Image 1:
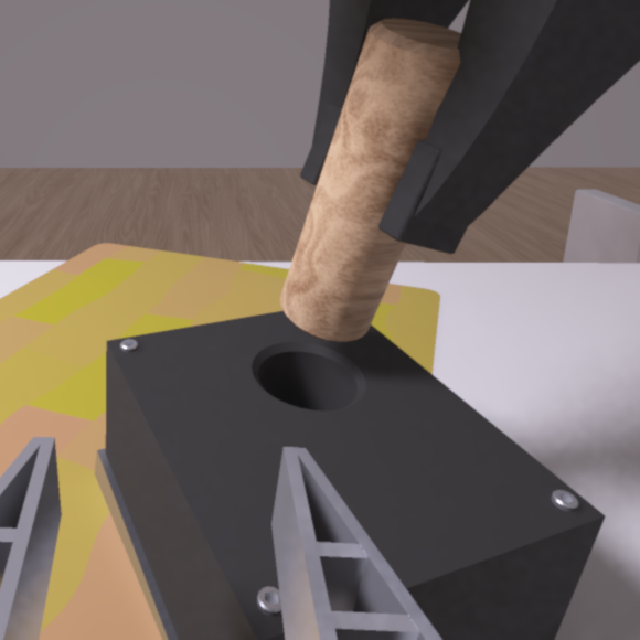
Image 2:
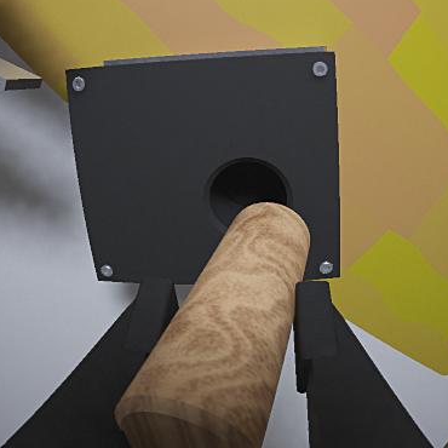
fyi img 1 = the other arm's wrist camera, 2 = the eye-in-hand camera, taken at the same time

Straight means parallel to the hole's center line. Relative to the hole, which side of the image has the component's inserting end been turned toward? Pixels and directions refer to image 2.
Right

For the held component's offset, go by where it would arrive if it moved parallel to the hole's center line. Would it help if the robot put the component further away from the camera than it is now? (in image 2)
No

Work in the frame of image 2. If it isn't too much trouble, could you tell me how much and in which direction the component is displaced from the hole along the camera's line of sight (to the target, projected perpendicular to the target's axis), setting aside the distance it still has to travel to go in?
7 mm away from the camera

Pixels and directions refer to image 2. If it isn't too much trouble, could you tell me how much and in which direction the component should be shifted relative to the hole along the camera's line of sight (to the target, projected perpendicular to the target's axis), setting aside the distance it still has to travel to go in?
7 mm toward the camera

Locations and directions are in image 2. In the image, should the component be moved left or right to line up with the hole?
Left

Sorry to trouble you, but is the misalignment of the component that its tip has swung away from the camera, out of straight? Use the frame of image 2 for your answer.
No

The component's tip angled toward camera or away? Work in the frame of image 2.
toward

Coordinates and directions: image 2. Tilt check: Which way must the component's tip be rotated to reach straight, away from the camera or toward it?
The tip must be rotated 4° away from the camera.
